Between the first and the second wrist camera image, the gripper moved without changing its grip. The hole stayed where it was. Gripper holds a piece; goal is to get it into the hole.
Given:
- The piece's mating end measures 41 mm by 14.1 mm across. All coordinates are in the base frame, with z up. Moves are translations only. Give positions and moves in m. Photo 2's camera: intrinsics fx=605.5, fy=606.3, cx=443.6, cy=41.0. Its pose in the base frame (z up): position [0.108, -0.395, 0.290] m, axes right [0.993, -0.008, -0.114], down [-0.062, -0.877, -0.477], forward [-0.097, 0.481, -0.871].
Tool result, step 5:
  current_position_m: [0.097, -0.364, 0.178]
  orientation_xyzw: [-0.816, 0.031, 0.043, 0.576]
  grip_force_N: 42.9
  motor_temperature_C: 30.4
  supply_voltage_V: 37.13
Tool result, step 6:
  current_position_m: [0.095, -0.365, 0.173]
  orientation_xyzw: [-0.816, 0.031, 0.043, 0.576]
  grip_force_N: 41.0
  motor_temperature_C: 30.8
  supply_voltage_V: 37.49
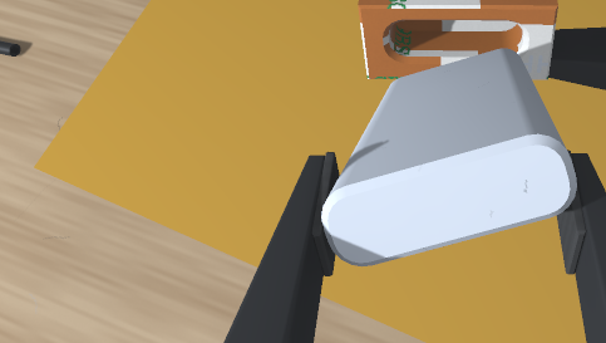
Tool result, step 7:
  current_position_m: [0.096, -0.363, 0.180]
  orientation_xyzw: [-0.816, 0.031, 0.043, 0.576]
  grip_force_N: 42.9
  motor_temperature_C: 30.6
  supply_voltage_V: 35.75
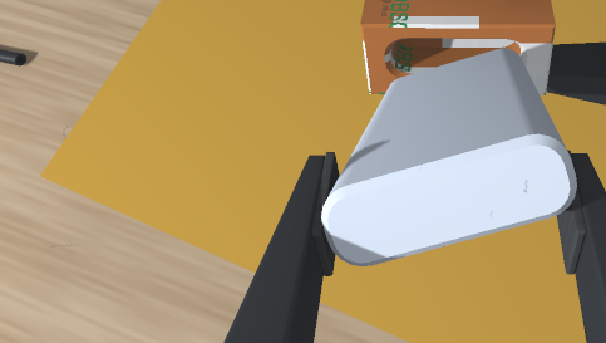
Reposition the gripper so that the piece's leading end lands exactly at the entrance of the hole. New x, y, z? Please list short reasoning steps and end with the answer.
Now at [0.096, -0.363, 0.180]
Move by [-0.001, 0.013, -0.010]
x: 0.096 - 0.001 = 0.095
y: -0.363 + 0.013 = -0.350
z: 0.180 - 0.010 = 0.170
Final answer: [0.095, -0.350, 0.170]
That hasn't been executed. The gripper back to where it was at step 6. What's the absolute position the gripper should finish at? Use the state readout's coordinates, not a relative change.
[0.095, -0.365, 0.173]
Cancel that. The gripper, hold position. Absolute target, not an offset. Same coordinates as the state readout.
[0.096, -0.363, 0.180]
